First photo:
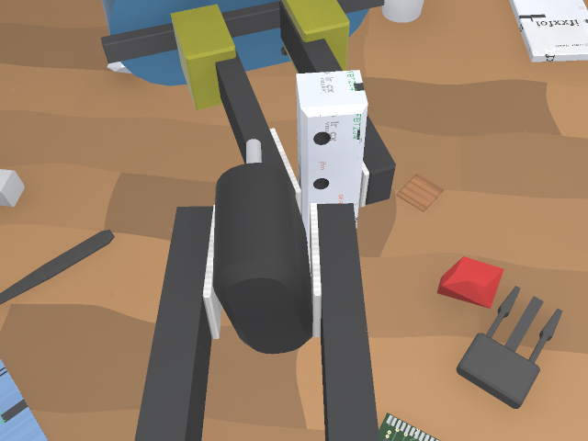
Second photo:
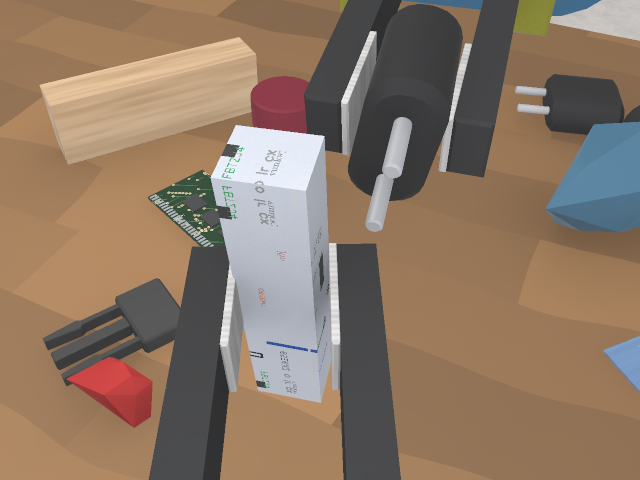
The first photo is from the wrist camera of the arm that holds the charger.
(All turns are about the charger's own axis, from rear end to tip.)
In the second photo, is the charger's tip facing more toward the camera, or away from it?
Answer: Toward
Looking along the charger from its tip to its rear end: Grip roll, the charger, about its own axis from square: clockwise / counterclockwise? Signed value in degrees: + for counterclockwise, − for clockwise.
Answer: -10.6
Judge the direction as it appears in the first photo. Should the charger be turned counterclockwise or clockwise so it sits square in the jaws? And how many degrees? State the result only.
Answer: Clockwise, 10.6°
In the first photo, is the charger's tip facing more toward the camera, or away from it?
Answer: Away
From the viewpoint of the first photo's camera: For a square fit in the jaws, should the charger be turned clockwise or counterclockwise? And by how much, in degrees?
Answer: Clockwise, 10.6°
